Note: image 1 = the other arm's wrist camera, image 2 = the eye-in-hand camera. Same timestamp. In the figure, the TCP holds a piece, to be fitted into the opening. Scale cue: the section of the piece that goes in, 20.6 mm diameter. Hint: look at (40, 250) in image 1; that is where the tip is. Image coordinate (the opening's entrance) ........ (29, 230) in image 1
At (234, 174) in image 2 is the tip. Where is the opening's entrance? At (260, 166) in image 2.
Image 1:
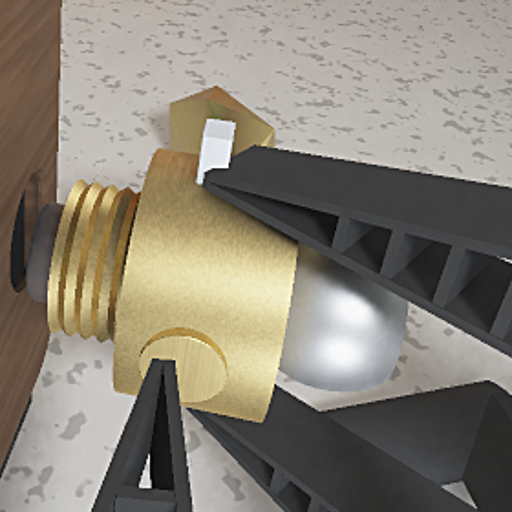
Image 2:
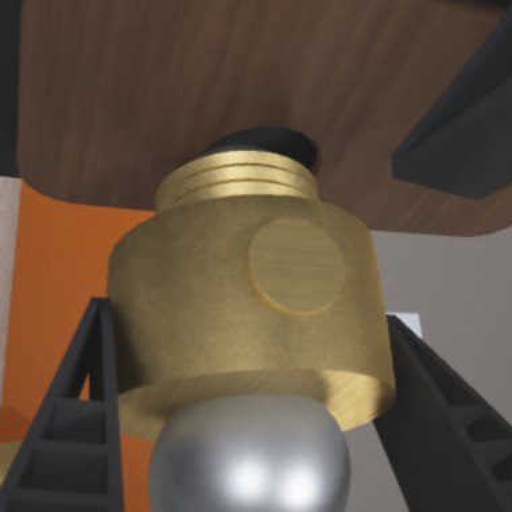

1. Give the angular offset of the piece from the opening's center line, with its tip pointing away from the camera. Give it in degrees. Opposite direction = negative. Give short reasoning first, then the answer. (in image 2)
If it were straight, the piece would be seen about 55° from end-on
It's seen about 55° from end-on
Its rear end leans 55 - 55 = 0°
So: 0
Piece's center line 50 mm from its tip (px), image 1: (285, 295)
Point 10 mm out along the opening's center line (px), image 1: (77, 238)
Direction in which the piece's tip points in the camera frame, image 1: [-0.97, -0.16, 0.18]
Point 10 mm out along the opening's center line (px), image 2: (265, 208)
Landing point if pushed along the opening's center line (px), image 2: (234, 166)
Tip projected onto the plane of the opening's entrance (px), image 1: (31, 248)
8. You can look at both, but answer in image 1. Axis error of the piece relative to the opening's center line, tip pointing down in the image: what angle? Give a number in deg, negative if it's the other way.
0
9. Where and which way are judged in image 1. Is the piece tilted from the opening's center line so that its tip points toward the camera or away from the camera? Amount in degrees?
0 deg
